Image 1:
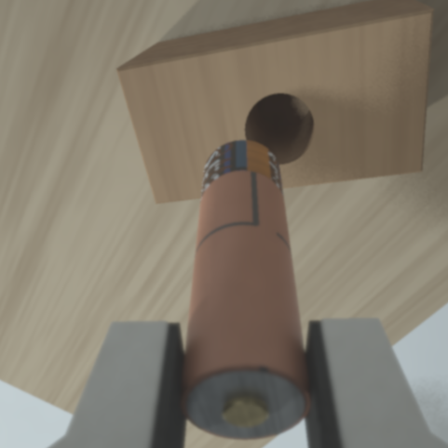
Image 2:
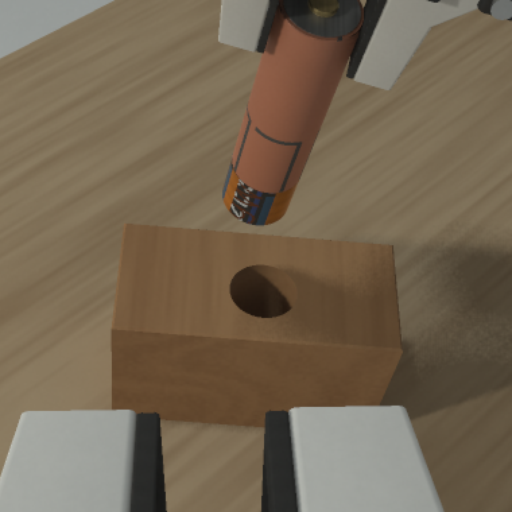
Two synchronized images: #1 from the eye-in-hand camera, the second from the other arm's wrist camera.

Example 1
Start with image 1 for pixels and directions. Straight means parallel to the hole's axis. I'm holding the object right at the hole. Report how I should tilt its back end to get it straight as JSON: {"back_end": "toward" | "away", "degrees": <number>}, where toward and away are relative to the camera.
{"back_end": "toward", "degrees": 6}
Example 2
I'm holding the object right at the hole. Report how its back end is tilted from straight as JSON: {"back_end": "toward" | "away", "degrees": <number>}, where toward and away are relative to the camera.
{"back_end": "away", "degrees": 6}
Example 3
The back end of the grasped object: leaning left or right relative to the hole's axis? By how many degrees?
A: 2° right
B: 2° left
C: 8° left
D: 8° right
D
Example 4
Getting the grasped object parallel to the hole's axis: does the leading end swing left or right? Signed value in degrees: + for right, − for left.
8
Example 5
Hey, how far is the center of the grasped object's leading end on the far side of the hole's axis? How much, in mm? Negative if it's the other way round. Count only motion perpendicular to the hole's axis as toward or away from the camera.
1
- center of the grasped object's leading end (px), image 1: [241, 176]
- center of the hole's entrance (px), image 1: [279, 130]
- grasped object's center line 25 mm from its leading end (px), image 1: [242, 238]
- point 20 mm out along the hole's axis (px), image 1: [275, 153]
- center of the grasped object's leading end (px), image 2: [255, 198]
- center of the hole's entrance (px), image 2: [263, 290]
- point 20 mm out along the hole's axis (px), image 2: [272, 245]
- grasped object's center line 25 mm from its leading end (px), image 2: [277, 136]
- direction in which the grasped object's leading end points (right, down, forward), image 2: [-0.14, 0.40, 0.90]
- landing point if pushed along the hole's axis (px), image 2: [240, 285]
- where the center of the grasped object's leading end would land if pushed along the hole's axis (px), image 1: [255, 129]
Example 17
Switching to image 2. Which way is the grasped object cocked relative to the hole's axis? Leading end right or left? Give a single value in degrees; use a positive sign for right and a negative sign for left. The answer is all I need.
-6
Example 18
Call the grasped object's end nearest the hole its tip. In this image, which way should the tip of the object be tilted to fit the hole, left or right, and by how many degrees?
Right, 6 degrees
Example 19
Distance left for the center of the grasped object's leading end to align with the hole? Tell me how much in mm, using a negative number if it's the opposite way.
-7
